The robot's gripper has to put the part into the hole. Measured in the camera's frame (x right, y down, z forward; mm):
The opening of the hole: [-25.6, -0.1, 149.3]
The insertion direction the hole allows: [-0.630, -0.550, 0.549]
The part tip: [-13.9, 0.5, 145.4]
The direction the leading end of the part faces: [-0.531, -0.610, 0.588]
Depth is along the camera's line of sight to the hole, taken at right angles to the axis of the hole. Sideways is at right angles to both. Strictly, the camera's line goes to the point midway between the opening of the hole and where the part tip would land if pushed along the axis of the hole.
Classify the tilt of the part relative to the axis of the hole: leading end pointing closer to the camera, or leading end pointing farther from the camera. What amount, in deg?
Farther, 2°
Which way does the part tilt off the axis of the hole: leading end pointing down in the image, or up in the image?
Up
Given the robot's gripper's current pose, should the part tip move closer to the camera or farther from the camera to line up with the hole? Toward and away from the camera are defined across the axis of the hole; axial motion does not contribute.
Closer
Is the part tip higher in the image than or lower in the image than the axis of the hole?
Higher
